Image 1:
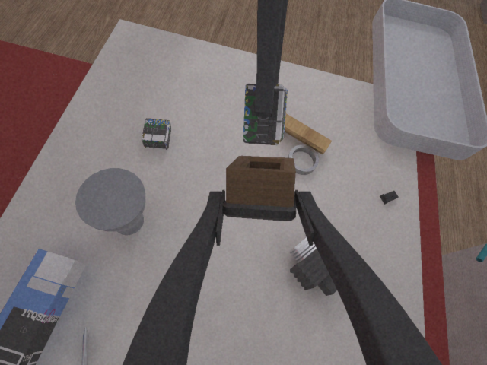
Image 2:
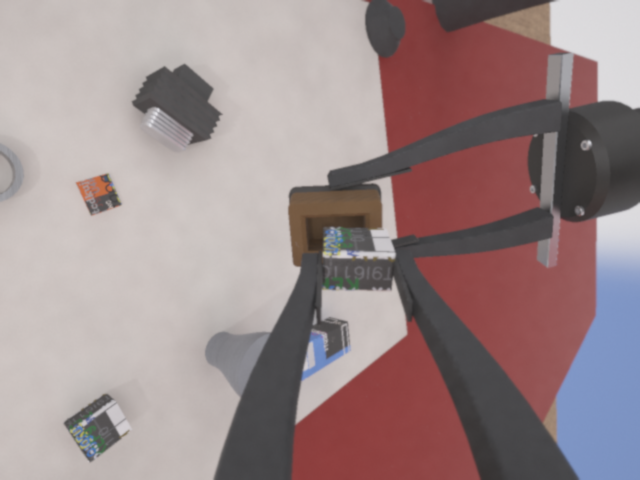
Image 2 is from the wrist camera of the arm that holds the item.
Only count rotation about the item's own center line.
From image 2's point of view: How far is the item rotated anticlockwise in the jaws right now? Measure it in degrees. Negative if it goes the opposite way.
-3
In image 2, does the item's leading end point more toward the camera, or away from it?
Away
